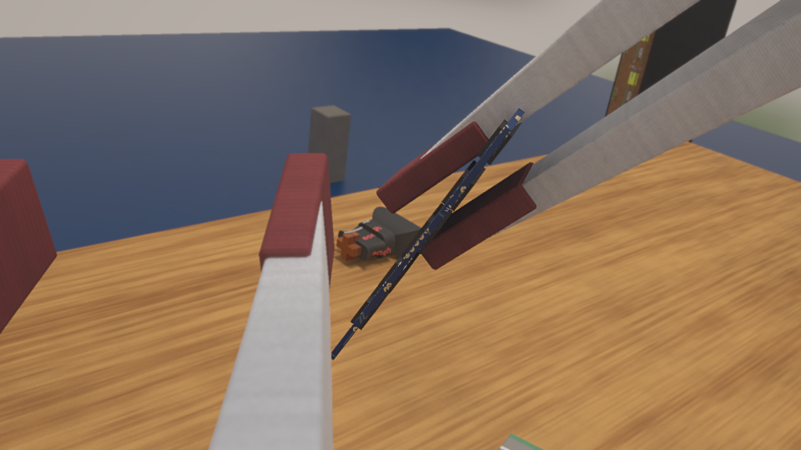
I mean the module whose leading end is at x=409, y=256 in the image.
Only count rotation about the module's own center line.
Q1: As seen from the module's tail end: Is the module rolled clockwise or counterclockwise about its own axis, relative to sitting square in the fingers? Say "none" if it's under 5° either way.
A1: Clockwise
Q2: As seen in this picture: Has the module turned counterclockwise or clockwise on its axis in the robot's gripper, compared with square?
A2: Counterclockwise
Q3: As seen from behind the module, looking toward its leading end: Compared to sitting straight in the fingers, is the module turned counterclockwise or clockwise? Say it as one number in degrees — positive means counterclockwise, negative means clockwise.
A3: -17
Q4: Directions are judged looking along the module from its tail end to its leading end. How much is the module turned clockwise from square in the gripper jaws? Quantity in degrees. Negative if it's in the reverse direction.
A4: 17
